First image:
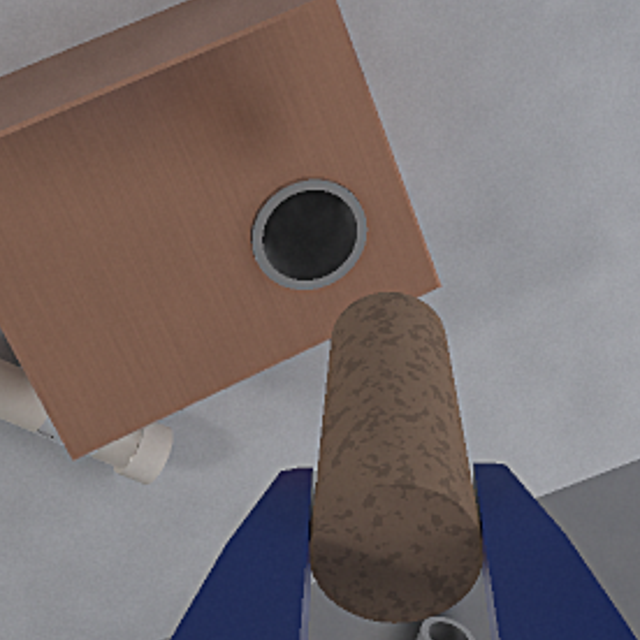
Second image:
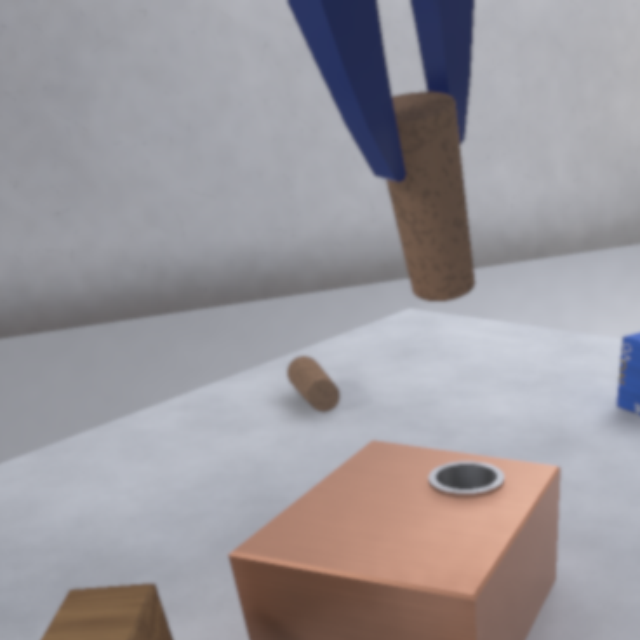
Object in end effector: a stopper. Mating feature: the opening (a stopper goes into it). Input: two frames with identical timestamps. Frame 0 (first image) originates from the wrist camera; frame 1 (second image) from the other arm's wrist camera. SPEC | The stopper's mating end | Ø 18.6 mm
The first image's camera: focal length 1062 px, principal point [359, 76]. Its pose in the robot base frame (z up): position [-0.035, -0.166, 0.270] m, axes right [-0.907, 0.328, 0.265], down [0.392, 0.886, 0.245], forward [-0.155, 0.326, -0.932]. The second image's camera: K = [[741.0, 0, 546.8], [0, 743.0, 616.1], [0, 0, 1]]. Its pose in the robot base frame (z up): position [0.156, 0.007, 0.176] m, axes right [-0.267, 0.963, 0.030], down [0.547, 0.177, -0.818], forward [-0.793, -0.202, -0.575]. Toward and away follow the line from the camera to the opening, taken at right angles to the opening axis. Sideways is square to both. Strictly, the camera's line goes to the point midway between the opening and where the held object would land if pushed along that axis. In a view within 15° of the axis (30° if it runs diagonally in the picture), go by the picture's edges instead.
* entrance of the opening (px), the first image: [310, 235]
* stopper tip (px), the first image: [388, 342]
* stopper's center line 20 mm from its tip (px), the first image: [391, 428]
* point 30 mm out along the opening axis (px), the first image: [348, 302]
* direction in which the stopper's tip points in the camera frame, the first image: [0.01, -0.33, 0.94]
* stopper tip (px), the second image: [443, 285]
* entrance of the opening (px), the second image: [466, 476]
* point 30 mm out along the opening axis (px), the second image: [463, 380]
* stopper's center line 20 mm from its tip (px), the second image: [430, 208]
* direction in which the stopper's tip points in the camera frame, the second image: [0.06, 0.63, 0.77]
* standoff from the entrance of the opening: 54.8 mm
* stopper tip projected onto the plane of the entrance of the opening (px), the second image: [452, 472]
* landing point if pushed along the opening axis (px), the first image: [308, 210]
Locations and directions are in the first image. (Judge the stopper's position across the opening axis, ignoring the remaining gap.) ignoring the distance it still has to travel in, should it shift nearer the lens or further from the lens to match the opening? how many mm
further from the lens, 5.0 mm
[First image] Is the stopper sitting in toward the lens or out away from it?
in
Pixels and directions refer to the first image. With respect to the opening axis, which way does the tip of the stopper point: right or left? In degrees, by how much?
16 deg right
